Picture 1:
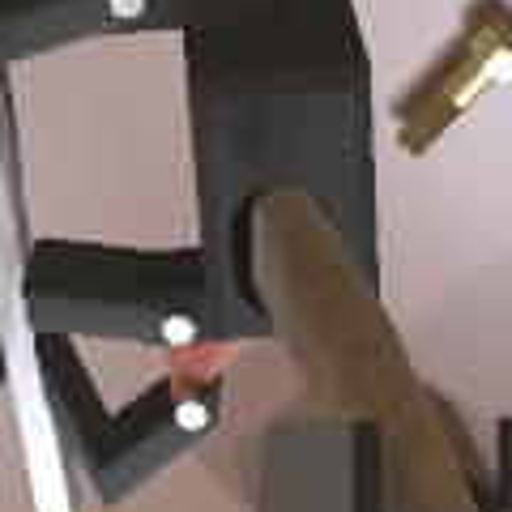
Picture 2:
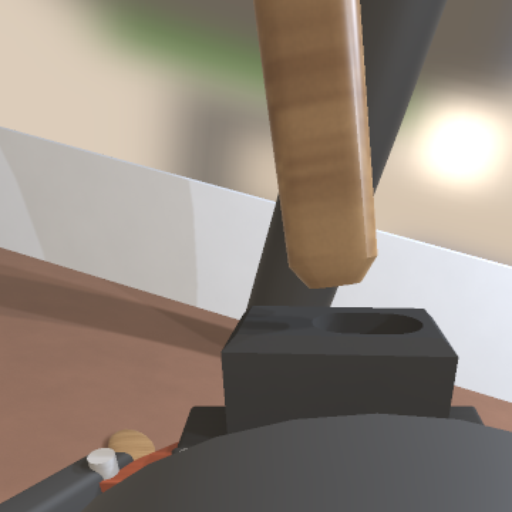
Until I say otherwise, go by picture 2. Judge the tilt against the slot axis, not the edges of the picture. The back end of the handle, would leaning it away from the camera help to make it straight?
No
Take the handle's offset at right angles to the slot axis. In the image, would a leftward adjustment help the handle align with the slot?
No
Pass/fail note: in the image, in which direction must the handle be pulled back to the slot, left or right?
Right
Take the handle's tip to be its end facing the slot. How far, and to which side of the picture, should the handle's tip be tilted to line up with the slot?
8° to the left
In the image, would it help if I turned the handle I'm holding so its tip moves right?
No
